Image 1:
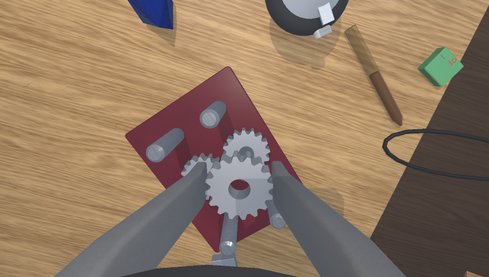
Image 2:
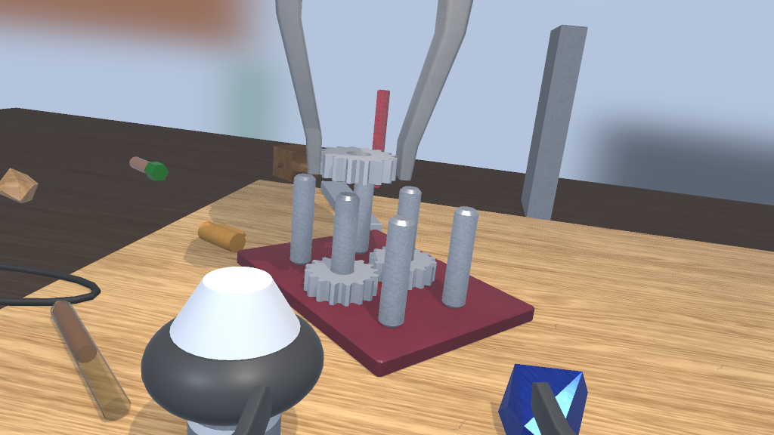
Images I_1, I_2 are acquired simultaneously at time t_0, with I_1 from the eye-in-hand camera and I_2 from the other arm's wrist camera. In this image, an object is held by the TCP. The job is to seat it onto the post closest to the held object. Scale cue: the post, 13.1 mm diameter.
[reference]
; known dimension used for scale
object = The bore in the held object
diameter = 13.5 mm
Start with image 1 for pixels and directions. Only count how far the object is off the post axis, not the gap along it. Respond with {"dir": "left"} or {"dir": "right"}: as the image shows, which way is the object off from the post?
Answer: {"dir": "left"}
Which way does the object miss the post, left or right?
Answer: left
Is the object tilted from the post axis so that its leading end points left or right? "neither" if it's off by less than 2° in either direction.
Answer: neither
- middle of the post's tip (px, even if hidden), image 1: (246, 174)
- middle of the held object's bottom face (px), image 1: (240, 180)
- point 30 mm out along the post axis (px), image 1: (245, 195)
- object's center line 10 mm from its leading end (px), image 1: (239, 187)
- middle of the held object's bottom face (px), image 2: (357, 175)
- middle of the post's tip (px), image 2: (348, 194)
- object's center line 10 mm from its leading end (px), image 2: (358, 157)
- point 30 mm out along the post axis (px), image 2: (352, 139)
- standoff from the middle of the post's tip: 10.6 mm
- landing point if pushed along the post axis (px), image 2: (355, 194)
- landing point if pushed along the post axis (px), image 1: (240, 174)
